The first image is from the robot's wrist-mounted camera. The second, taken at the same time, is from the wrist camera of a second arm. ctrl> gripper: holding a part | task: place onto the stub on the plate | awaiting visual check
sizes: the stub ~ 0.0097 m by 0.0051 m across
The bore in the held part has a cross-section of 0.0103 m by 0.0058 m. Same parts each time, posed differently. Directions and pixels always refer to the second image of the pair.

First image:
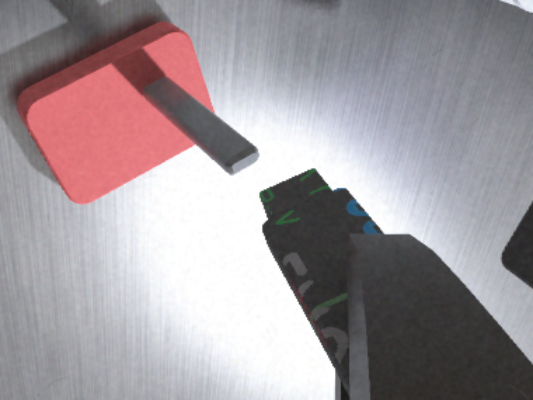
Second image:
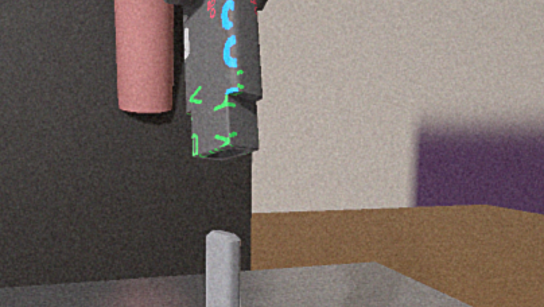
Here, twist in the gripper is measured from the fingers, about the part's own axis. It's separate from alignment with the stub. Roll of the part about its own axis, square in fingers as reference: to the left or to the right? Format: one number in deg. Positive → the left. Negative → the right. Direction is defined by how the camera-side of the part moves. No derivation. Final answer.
-17.2
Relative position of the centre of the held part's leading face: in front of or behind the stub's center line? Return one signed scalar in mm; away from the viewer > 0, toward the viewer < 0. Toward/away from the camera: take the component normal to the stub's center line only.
-2
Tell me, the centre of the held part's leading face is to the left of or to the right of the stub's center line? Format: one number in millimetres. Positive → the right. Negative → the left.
0
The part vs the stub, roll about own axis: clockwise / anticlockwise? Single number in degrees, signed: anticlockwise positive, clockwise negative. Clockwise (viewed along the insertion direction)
1.8
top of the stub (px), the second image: (223, 232)
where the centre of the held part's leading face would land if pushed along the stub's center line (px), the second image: (225, 234)
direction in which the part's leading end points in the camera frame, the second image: [0.05, 0.99, -0.14]

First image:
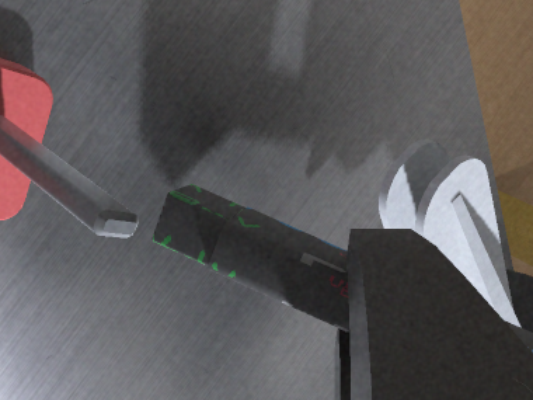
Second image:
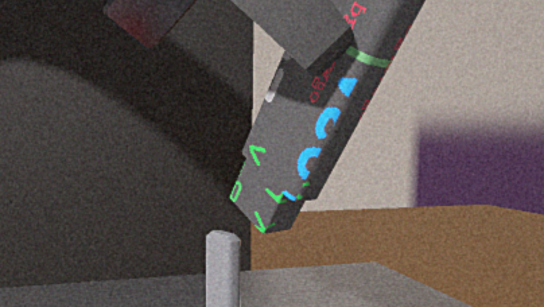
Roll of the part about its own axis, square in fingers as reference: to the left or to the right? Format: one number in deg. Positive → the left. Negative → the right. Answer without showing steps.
26.1
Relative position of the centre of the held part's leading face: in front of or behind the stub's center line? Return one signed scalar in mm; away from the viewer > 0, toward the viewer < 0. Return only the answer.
-1
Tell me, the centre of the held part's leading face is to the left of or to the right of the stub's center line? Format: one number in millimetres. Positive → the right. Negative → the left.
9
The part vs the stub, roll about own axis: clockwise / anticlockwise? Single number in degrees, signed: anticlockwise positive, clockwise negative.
1.7
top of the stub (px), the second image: (223, 232)
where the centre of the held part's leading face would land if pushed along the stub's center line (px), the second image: (259, 233)
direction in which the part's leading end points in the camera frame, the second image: [-0.34, 0.81, 0.48]
